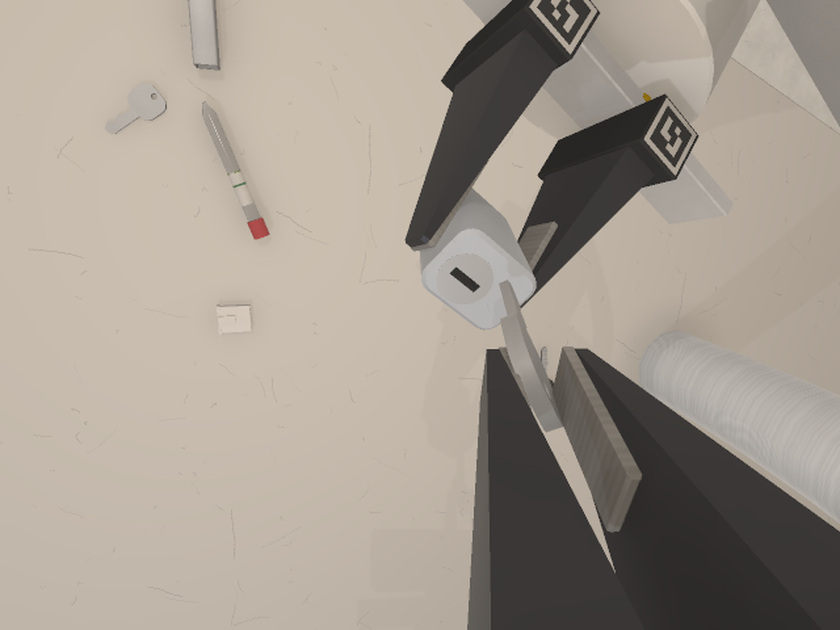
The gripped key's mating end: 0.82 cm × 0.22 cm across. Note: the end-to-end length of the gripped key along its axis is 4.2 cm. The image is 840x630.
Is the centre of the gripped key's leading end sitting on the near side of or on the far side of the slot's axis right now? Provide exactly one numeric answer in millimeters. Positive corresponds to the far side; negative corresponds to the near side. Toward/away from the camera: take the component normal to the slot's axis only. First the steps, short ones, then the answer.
Tip at [508, 289], slot at [464, 279]
Gap along the axis ≈ 4.3 mm
Pushed straight in, it lands at [505, 281]
Its miss has a component of 12.9 px to the far side
Scale that way ≈ 3.5 px/mm
Offset = 12.9 / 3.5 = 3.7 mm
So: 3.7
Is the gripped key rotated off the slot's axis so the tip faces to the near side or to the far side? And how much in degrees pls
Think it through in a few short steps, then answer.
If it were straight, the gripped key would be seen about 31° from end-on
It's seen about 29° from end-on
Its tail end leans 31 - 29 = 2° to the near side, so its tip points to the far side
So: Far side, 2°
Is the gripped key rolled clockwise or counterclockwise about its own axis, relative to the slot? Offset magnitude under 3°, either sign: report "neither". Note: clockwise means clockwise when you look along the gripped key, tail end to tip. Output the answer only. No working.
Clockwise
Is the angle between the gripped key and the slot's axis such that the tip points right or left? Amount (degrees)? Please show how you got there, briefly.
Tip at [508, 289]
30 mm back along its center line: [529, 363]
If it were straight, that would be at [536, 365]
The difference has a component of 6.1 px left
At about 5.34 px/mm, that's 6.1 / 5.34 = 1.1 mm
Its tail end leans asin(1.1 / 30) = 2° that way, so its tip points right
So: Right, 2°
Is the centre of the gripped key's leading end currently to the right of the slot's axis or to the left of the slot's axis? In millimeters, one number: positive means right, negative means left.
9.4
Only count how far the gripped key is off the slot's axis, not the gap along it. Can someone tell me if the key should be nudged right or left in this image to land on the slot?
It should be nudged left.
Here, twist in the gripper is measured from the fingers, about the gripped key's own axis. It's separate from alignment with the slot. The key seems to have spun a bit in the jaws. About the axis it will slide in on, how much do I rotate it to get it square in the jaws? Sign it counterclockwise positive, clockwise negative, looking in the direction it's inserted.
-29°
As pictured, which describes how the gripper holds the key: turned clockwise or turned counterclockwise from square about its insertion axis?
It's held turned counterclockwise from square.
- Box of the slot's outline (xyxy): [449, 266, 480, 292]
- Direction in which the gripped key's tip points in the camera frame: [0.02, -0.52, 0.86]
